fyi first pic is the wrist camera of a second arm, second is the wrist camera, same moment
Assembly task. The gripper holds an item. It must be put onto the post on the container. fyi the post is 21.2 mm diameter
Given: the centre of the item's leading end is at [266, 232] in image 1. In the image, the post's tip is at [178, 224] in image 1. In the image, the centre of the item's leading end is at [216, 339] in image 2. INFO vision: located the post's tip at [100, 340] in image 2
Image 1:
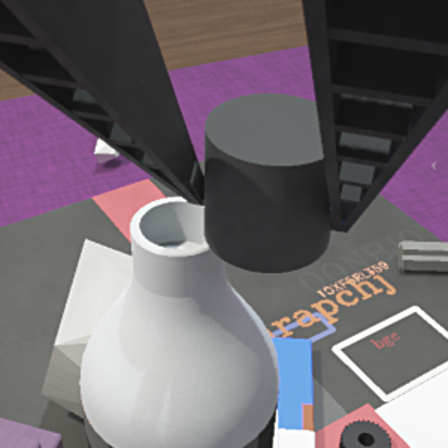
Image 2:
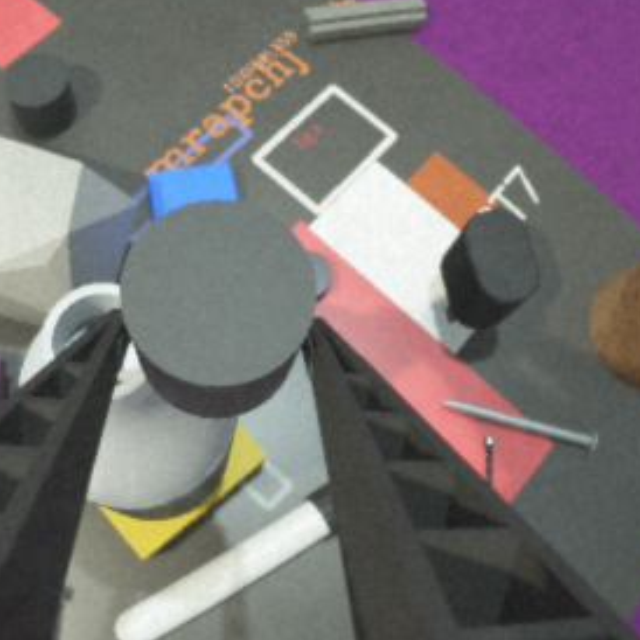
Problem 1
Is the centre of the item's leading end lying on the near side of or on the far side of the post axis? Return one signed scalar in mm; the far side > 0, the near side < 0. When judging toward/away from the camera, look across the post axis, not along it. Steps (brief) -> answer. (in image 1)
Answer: Image 1: bottom at [266, 232], post at [178, 224]
Image 2: bottom at [216, 339], post at [100, 340]
Let g be the gap along the axis, d the offset away from image 1's camera, and s the offset to the right in image 1
s ≈ 19.5 mm
In image 1 it looks -2.1 mm out along the axis: 0.79 g + 0.61 d - 0.04 s = -2.1
In image 2 it looks -8.6 mm out along the axis: 0.3 g + 0.92 d - 0.25 s = -8.6
Solving: g = 1.9 mm, d = -4.7 mm
=> -4.7
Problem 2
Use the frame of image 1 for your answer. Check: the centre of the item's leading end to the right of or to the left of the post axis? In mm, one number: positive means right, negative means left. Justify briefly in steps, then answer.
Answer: Bottom at [266, 232], post at [178, 224]
Gap along the axis ≈ 1.9 mm
Pushed straight on, it lands at [266, 239]
Its miss has a component of 88.4 px right
Scale that way ≈ 4.54 px/mm
Offset = 88.4 / 4.54 = 19.5 mm
=> 19.5
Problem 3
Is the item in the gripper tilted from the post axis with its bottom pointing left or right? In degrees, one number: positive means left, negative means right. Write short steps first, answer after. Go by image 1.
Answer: Bottom at [266, 232]
20 mm back along its center line: [272, 154]
If it were straight, that would be at [272, 154]
The difference has a component of 0.0 px right
At about 4.99 px/mm, that's 0.0 / 4.99 = 0.0 mm
Its upper end leans asin(0.0 / 20) = 0° that way
=> 0
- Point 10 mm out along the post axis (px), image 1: [177, 187]
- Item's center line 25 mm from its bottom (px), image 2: [218, 291]
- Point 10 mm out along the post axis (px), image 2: [92, 323]
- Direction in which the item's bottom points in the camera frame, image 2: [-0.02, 0.35, 0.94]
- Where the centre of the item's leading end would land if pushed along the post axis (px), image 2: [216, 342]
